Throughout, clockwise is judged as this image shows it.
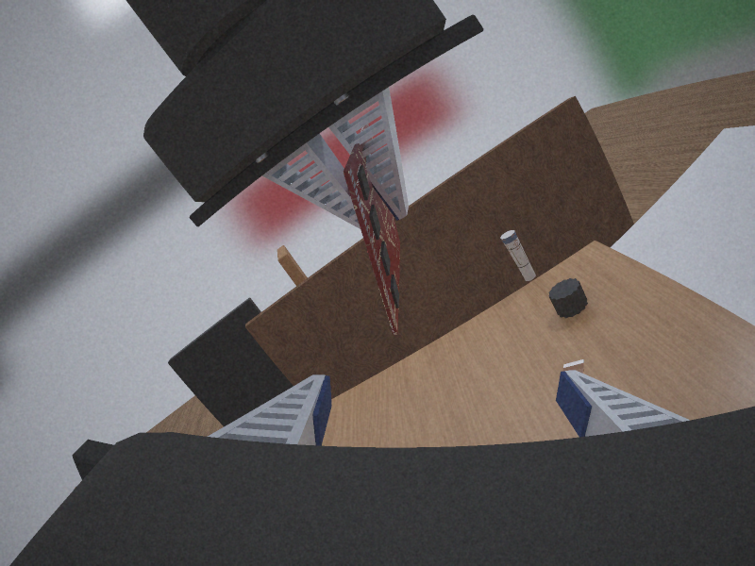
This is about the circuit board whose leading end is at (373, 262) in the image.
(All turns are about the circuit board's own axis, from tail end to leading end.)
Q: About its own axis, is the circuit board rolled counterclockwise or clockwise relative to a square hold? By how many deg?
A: Clockwise, 20°
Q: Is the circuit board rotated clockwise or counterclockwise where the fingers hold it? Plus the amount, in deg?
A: Clockwise, 20°
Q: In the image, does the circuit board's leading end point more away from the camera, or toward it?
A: Toward
